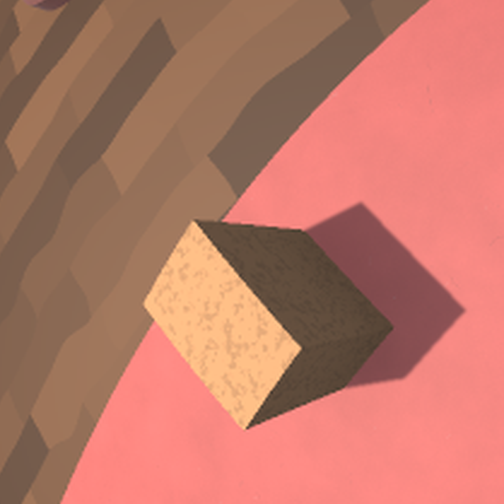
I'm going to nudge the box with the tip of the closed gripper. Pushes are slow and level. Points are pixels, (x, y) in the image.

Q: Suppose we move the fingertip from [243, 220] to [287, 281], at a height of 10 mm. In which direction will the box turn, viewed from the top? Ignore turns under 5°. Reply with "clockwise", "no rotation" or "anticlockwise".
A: no rotation
